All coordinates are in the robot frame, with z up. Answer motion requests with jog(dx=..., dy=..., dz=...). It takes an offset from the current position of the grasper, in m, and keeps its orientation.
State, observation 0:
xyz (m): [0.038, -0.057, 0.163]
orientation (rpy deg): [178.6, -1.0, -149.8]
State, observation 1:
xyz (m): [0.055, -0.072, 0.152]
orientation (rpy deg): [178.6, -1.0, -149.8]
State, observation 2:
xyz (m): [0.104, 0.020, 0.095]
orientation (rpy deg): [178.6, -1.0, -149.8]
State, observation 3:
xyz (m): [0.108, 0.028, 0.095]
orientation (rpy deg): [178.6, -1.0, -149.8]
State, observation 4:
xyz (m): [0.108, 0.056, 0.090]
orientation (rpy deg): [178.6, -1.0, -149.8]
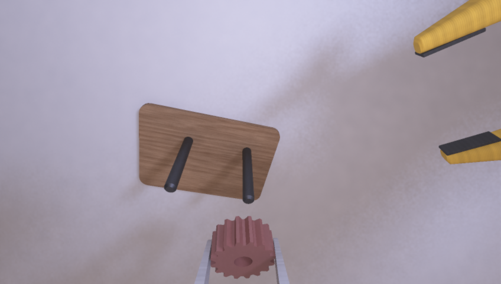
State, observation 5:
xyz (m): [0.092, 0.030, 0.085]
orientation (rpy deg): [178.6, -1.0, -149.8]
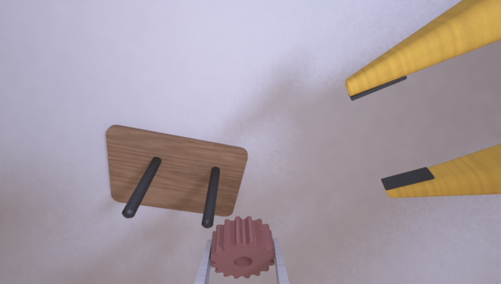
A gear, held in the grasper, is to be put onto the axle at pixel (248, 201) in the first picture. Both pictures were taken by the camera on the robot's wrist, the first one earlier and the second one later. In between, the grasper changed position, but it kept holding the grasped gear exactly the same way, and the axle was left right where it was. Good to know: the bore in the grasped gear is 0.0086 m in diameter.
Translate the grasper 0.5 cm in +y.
jog(dx=0.000, dy=0.005, dz=0.000)
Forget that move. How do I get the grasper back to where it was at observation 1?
jog(dx=-0.037, dy=-0.102, dz=0.067)
